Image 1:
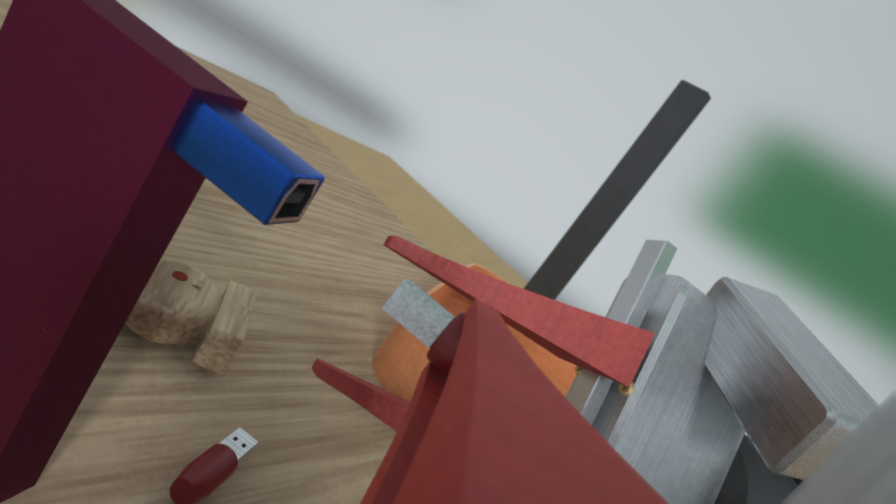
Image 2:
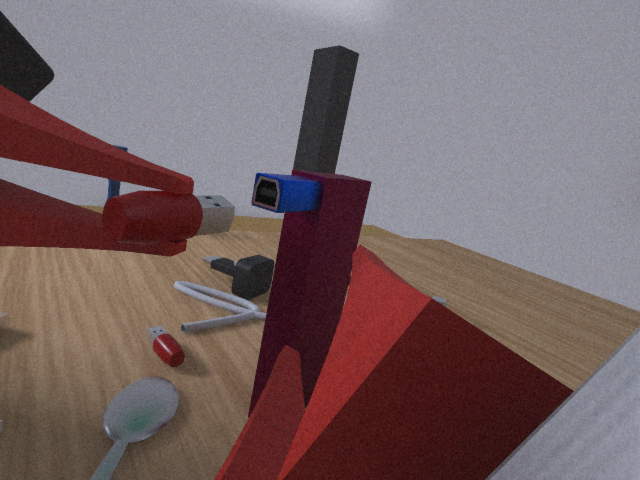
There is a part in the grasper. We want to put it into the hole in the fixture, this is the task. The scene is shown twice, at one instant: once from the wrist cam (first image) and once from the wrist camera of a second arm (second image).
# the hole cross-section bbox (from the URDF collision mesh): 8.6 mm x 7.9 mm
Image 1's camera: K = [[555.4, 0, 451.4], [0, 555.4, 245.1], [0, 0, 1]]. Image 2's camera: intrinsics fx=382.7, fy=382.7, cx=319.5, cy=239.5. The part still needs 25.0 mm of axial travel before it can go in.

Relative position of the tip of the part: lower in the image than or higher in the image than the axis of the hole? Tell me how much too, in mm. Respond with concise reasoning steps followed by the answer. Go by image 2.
Tip at (224, 212), hole at (266, 192)
Gap along the axis ≈ 25.0 mm
Pushed straight in, it lands at (278, 209)
Its miss has a component of 17.1 px toward the bottom of the picture
Scale that way ≈ 3.06 px/mm
Offset = 17.1 / 3.06 = 5.6 mm
Final answer: lower, 5.6 mm
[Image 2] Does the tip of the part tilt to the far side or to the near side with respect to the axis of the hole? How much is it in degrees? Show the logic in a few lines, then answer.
Tip at (224, 212)
30 mm back along its center line: (116, 219)
If it were straight, that would be at (119, 218)
The difference has a component of 3.0 px to the far side
At about 2.99 px/mm, that's 3.0 / 2.99 = 1.0 mm
Its tail end leans asin(1.0 / 30) = 2° that way, so its tip points to the near side
Final answer: near side, 2 degrees
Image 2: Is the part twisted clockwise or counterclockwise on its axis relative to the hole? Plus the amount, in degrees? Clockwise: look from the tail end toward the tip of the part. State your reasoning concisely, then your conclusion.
Across its tip, its midline runs from (219, 223) to (228, 200)
Matched to the hole, that would run from (222, 225) to (225, 199)
So it's rolled about 18° clockwise
Final answer: clockwise, 18 degrees
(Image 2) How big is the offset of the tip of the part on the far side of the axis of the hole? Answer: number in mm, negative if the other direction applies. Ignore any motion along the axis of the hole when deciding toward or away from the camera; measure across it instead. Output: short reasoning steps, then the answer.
Image 2: tip at (224, 212), hole at (266, 192)
Image 1: tip at (397, 293), hole at (296, 200)
Let g be the gap along the axis, d the offset away from image 2's camera, and s the offset downward in image 2
s ≈ 5.6 mm
In image 2 it looks 11.5 mm out along the axis: 0.61 g + 0.79 d - 0.03 s = 11.5
In image 1 it looks 25.6 mm out along the axis: 0.91 g - 0.34 d + 0.23 s = 25.6
Solving: g = 25.0 mm, d = -4.5 mm
Final answer: -4.5
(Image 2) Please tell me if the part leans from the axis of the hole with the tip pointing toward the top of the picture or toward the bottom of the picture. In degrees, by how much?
up, 1 degree
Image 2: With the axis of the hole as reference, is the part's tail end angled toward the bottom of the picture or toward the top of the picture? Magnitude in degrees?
down, 1 degree
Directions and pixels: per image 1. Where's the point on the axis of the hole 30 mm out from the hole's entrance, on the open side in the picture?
(419, 297)
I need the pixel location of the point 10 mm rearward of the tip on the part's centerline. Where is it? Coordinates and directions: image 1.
(436, 326)
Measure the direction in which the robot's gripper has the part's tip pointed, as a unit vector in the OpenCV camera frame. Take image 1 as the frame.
[-0.77, -0.61, 0.18]
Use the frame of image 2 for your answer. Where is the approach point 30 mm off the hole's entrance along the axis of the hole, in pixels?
(196, 191)
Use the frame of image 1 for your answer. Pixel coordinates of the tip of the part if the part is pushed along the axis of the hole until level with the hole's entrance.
(301, 217)
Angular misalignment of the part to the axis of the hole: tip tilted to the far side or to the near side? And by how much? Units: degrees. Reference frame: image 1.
far side, 1 degree
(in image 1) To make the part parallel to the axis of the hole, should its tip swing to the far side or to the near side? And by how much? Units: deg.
near side, 1 degree
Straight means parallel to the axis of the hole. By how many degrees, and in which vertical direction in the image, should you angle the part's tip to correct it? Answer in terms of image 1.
2° down
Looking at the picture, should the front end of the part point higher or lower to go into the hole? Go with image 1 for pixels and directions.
lower
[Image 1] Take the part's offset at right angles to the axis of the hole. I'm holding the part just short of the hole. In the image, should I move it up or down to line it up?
up
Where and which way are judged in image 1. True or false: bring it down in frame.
False
